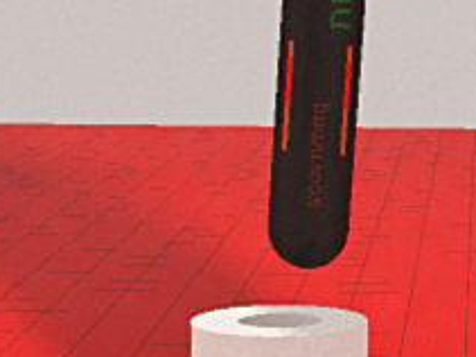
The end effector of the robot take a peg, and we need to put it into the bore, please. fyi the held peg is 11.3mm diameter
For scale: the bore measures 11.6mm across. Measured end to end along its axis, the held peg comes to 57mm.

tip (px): [305, 268]
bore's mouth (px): [279, 320]
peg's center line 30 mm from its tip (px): [320, 51]
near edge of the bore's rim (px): [279, 327]
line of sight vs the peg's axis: 82°
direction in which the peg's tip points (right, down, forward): [-0.11, 0.97, 0.22]
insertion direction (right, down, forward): [-0.02, 0.97, 0.25]
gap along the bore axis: 5.8 mm
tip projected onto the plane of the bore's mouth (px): [306, 308]
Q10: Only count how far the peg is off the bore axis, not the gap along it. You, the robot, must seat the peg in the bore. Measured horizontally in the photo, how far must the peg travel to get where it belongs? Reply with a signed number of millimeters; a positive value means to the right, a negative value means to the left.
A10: -3.7 mm
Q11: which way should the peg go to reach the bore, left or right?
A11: left
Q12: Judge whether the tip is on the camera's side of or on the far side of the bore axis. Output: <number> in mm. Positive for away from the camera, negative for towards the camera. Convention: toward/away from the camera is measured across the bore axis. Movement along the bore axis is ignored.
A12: 9.1
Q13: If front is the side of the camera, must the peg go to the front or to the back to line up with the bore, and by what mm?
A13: To the front, 9.1 mm.
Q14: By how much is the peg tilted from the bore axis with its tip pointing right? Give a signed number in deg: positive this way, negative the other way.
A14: -5
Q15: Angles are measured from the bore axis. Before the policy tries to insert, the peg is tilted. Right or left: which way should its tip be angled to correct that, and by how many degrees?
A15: Right, 5 degrees
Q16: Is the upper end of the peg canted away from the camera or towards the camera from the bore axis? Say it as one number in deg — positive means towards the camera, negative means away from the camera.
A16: -1
